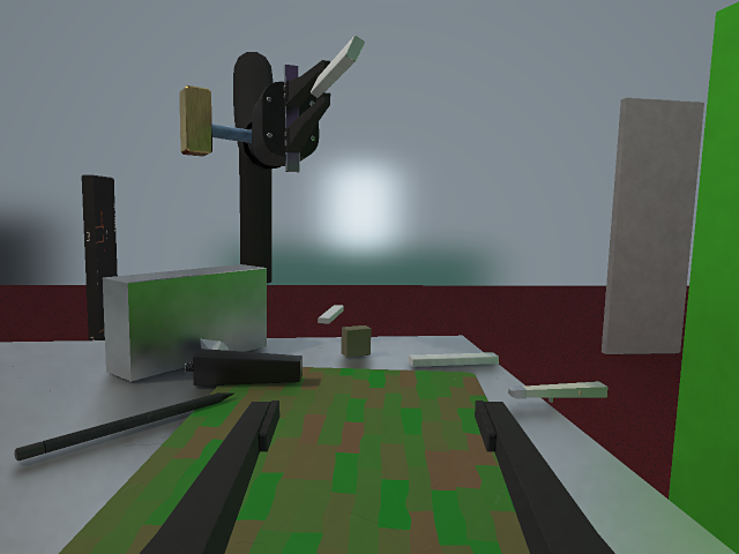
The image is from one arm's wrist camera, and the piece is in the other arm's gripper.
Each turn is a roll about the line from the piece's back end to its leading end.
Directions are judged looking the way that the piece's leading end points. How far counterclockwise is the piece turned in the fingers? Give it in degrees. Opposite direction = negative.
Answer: +26.3
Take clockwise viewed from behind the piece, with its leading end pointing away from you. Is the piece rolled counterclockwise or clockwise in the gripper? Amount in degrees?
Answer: counterclockwise, 26.3 deg
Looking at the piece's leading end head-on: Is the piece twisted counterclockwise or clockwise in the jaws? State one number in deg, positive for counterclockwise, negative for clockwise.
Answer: -26.3
